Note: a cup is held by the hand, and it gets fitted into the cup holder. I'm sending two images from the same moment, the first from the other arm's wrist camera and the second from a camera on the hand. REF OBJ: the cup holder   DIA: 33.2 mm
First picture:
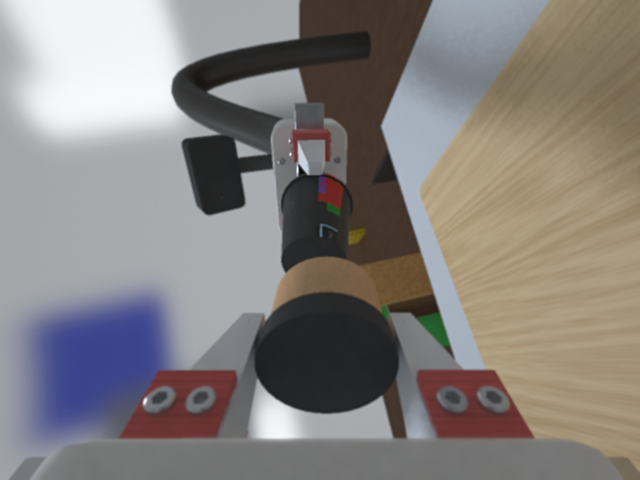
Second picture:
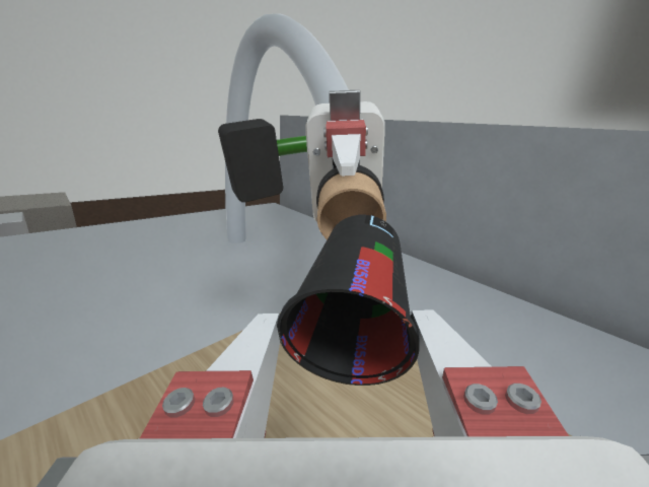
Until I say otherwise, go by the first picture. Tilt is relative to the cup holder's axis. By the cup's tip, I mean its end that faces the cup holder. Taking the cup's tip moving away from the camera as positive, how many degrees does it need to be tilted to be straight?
-10°
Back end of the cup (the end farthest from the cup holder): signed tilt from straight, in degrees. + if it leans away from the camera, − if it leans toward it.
-10°
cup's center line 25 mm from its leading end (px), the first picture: (315, 231)
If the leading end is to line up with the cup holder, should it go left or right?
right
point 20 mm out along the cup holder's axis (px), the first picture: (326, 270)
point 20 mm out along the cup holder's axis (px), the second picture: (353, 240)
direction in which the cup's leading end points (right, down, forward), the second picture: [0.19, -0.57, 0.80]
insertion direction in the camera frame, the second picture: [0.01, -0.57, 0.82]
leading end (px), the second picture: (364, 246)
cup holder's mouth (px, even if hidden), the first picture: (326, 300)
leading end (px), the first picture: (314, 262)
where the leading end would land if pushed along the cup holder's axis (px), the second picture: (359, 210)
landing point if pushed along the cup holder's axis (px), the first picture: (311, 309)
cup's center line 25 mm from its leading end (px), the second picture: (356, 284)
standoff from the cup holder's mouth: 33 mm
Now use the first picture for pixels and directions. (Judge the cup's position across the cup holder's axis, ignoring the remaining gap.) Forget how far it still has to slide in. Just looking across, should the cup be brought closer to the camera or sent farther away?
closer
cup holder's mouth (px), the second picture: (351, 220)
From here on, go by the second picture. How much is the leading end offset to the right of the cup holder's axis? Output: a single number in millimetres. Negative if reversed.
+5
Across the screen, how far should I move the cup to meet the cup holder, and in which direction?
5 mm to the left
